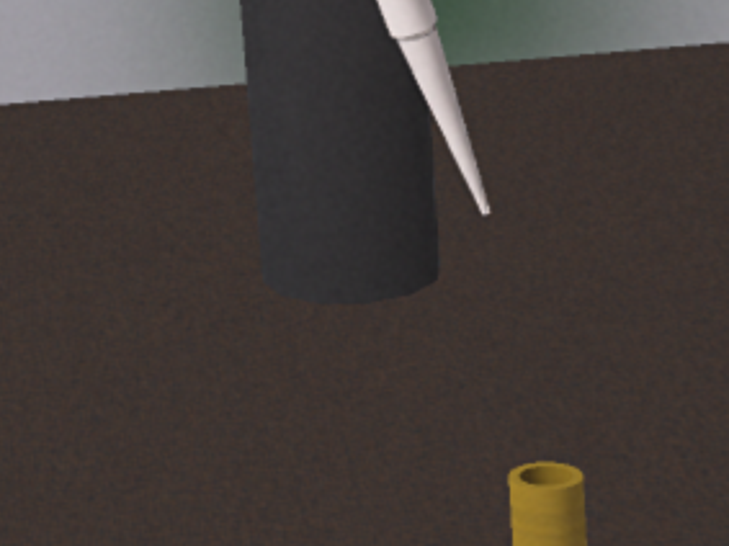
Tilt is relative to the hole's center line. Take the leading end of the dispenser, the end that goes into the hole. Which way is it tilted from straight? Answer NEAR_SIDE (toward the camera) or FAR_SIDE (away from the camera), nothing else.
FAR_SIDE
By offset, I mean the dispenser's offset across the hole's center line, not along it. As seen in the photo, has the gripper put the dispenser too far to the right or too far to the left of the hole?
It has put it too far to the left.
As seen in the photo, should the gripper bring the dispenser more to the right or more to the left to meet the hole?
It should bring it more to the right.
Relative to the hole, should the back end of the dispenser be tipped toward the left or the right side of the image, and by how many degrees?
Toward the right side, 16 degrees
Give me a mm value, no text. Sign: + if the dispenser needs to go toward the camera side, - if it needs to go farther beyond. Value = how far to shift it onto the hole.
-4.4
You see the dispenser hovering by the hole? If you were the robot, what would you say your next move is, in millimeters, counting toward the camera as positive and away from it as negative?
-4.4 mm
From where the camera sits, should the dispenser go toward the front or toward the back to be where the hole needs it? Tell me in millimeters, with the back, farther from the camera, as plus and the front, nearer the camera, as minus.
+4.4 mm
